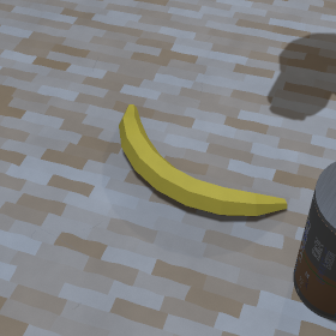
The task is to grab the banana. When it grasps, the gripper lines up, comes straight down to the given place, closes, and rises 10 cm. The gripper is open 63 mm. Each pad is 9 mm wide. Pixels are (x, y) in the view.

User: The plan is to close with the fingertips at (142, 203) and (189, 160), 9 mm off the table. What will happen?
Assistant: It's held firmly, and lifts cleanly.
